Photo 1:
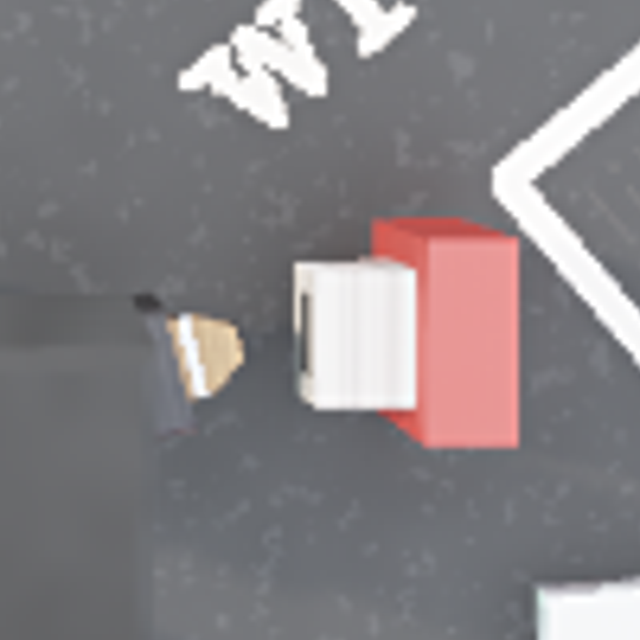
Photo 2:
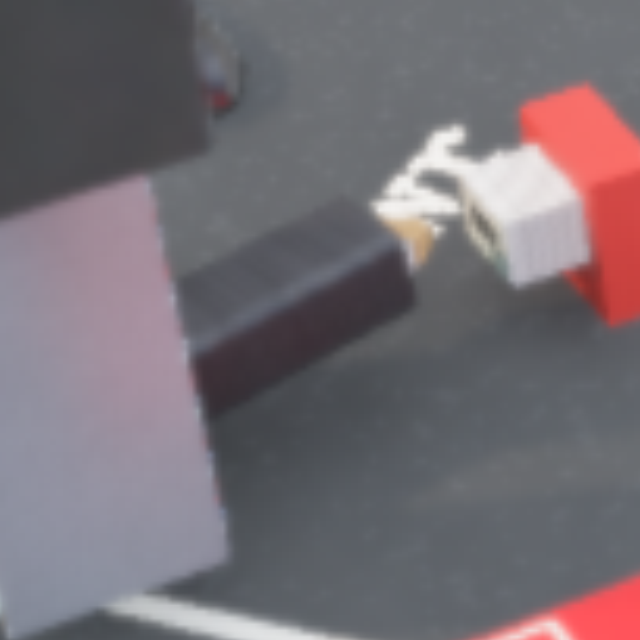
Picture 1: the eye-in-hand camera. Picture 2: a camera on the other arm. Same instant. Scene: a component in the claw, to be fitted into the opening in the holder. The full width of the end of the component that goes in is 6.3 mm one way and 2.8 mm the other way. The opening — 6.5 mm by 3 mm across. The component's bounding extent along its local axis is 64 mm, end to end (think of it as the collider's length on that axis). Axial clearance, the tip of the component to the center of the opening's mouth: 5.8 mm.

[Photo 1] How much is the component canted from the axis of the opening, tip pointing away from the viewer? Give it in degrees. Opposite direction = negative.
-3

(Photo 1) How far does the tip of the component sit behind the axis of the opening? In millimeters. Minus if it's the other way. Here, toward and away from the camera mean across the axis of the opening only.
-2

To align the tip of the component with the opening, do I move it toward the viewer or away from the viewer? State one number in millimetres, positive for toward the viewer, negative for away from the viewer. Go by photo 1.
-2

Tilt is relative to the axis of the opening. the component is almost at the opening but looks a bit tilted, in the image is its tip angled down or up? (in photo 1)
its tip is angled up.

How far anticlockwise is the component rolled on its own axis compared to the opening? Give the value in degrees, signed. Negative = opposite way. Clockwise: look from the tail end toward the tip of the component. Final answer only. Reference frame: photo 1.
1

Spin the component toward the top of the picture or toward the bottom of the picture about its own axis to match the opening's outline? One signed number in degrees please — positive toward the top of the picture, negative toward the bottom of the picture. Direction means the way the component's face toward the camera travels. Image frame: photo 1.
-1

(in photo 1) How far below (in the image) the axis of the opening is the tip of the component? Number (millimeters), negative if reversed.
1

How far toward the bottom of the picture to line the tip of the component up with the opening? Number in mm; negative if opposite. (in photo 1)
-1

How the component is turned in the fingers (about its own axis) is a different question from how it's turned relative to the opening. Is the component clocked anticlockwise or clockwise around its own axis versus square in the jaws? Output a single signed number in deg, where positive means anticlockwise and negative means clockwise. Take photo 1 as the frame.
10
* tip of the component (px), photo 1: [237, 342]
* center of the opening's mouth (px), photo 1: [304, 333]
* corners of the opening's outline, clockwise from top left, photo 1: [300, 289], [309, 294], [309, 377], [300, 371]
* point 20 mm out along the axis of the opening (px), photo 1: [49, 337]
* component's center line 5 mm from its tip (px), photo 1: [174, 359]
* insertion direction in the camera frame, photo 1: [1.00, -0.02, -0.01]
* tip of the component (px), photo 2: [424, 226]
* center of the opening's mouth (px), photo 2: [485, 228]
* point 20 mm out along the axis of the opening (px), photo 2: [281, 298]
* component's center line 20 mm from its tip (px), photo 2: [241, 325]
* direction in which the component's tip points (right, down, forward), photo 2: [0.73, -0.51, 0.45]
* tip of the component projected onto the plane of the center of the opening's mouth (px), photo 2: [482, 207]
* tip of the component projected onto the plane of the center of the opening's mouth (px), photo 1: [312, 341]

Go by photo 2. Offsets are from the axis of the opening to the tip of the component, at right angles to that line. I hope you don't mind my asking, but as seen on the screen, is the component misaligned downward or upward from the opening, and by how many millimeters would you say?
Upward, 2 mm
